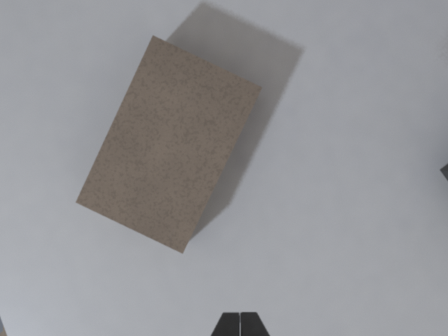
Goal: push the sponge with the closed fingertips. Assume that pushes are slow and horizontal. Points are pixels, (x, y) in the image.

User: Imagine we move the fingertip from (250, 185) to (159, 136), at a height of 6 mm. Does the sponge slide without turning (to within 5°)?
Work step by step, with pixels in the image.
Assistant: In the image, it goes mostly left.
The center of mass is at (171, 145).
The push's line passes through the center of mass.
Pushing left, through the center of mass, slides it with almost no turn.
Answer: Yes.
